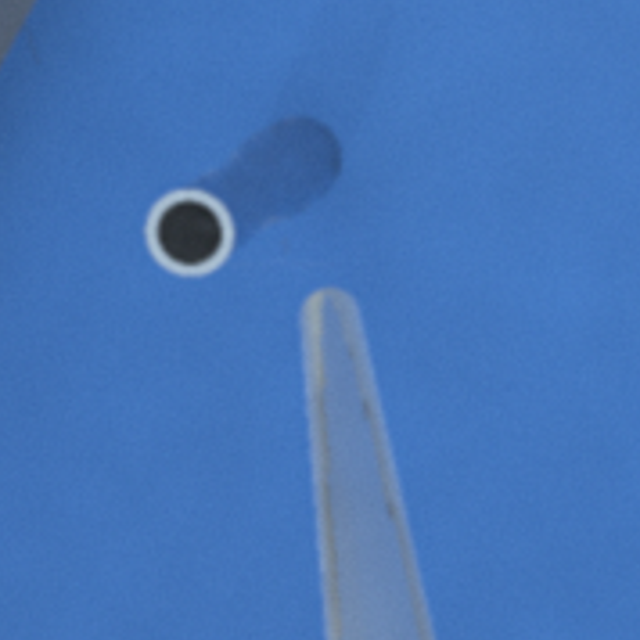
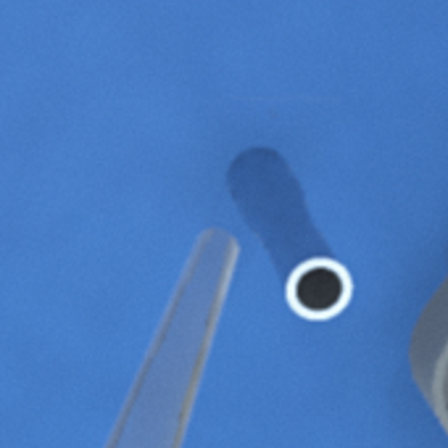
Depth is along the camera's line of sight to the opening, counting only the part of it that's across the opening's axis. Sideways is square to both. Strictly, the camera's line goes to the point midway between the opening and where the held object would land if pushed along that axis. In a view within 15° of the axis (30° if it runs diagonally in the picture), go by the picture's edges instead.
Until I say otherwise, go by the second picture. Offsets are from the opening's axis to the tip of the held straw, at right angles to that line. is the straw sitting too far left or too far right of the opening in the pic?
too far left
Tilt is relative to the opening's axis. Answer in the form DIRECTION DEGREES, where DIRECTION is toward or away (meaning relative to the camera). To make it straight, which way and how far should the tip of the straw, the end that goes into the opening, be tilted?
toward 7
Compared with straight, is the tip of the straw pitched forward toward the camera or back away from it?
The tip is pitched back away from the camera.
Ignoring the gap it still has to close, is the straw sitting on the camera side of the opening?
Yes
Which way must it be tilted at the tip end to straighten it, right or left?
left
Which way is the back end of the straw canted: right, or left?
It's canted left.
